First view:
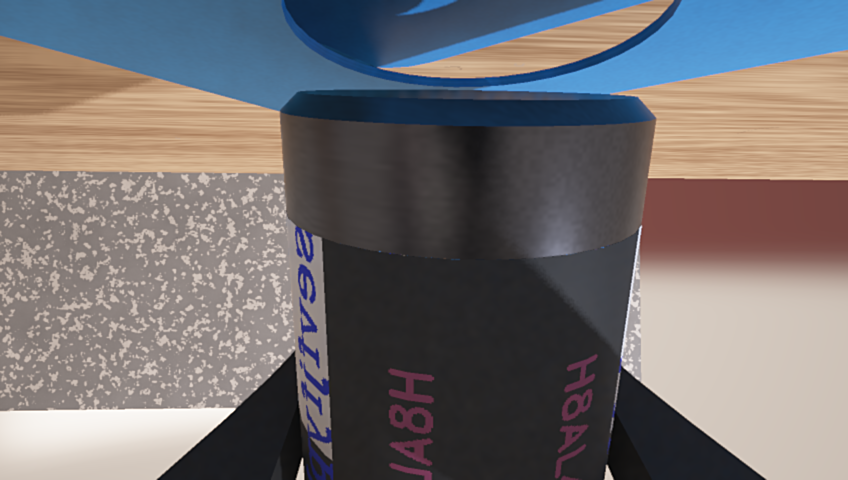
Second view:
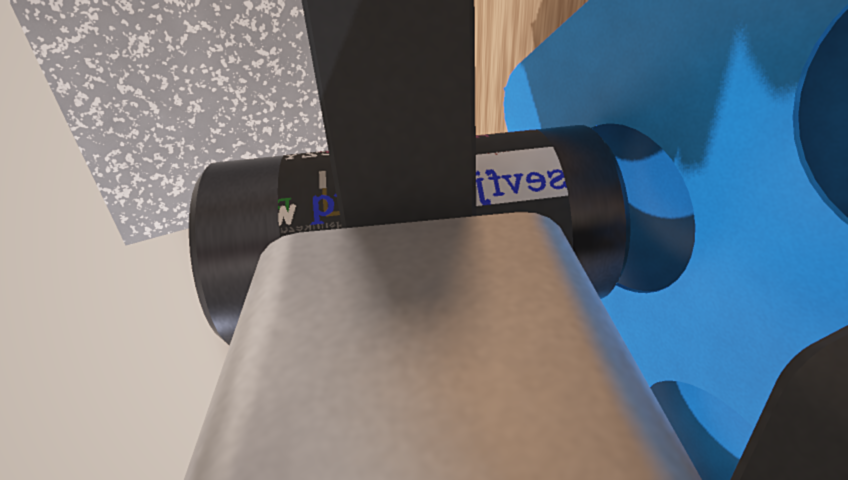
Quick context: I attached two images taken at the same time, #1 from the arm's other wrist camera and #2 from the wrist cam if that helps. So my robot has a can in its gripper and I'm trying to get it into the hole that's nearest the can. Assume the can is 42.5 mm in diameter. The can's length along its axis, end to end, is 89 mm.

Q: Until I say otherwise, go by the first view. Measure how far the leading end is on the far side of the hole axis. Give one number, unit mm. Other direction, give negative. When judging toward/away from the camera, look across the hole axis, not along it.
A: +1

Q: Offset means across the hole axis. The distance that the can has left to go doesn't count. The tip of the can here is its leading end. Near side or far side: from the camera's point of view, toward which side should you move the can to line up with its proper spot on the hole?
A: Near side

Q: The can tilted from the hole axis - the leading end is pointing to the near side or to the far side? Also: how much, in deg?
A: 19° to the near side

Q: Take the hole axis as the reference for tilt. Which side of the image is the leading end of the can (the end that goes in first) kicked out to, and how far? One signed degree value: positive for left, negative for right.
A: -2°

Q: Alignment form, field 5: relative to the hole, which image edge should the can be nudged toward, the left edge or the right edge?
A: Right edge

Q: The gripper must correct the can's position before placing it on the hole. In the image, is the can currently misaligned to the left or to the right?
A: To the left

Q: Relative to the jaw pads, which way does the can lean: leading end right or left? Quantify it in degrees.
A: 1° right
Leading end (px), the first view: [463, 93]
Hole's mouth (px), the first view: [475, 25]
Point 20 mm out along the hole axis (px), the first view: [475, 197]
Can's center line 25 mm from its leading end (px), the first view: [456, 288]
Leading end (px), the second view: [590, 211]
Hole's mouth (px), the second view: [617, 210]
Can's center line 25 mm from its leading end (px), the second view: [491, 223]
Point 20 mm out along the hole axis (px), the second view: [553, 234]
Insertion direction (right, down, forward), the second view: [0.89, -0.29, 0.35]
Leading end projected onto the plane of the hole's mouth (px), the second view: [613, 203]
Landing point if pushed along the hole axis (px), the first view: [463, 31]
